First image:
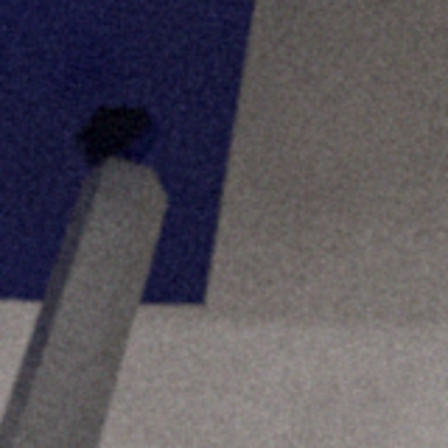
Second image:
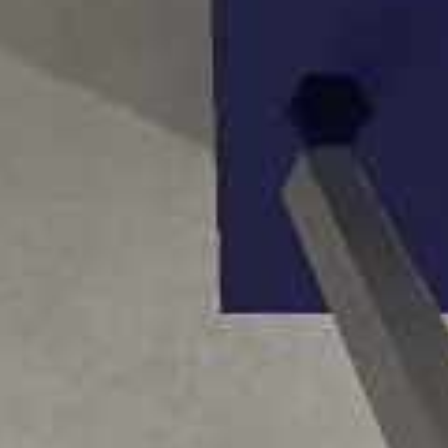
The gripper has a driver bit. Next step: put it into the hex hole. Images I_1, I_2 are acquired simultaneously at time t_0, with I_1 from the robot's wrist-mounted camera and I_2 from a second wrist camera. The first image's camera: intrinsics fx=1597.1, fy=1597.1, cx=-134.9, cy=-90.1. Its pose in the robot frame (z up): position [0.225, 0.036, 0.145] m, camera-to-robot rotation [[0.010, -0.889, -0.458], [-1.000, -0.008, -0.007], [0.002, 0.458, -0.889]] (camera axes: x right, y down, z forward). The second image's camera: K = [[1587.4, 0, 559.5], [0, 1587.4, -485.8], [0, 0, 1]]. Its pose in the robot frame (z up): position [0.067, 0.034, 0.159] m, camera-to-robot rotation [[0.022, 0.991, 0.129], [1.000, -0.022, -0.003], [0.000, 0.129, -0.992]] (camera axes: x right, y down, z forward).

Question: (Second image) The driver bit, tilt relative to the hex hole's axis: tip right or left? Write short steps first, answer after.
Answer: Tip at (323, 183)
30 mm back along its center line: (408, 360)
If it were straight, that would be at (256, 429)
The difference has a component of 129.1 px right
At about 14.88 px/mm, that's 129.1 / 14.88 = 8.7 mm
Its back end leans asin(8.7 / 30) = 17° that way, so its tip points left
Answer: left
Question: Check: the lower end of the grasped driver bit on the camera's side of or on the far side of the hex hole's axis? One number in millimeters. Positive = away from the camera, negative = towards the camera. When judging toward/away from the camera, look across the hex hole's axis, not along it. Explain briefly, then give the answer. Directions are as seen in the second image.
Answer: The second image: tip at (323, 183), hex hole at (328, 113)
The first image: tip at (127, 186), hex hole at (119, 141)
Let g be the gap along the axis, d the offset away from the second image's camera, and s the offset to the right in the second image
s ≈ 1.2 mm
In the second image it looks 5.5 mm out along the axis: 0.49 g + 0.87 d - 0.01 s = 5.5
In the first image it looks 3.9 mm out along the axis: 0.6 g - 0.67 d - 0.44 s = 3.9
Solving: g = 8.9 mm, d = 1.3 mm
Answer: 1.3
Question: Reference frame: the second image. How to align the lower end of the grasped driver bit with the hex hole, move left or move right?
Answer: left
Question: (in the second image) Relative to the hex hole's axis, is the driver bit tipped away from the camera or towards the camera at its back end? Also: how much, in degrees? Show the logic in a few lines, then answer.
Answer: Tip at (323, 183)
30 mm back along its center line: (408, 360)
If it were straight, that would be at (256, 429)
The difference has a component of 84.4 px towards the camera
At about 13.72 px/mm, that's 84.4 / 13.72 = 6.2 mm
Its back end leans asin(6.2 / 30) = 12° that way, so its tip points away from the camera
Answer: 12 deg towards
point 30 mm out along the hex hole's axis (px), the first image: (176, 374)
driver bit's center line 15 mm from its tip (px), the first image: (87, 311)
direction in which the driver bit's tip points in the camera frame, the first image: [0.34, -0.53, 0.78]
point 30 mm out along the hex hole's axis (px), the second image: (268, 322)
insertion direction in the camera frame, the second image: [0.00, -0.13, 0.99]
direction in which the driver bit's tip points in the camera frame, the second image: [-0.33, 0.00, 0.94]
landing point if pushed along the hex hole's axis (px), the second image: (337, 129)
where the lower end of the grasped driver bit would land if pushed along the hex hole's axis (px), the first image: (112, 126)
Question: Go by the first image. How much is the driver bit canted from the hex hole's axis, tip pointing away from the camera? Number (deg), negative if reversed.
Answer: -1
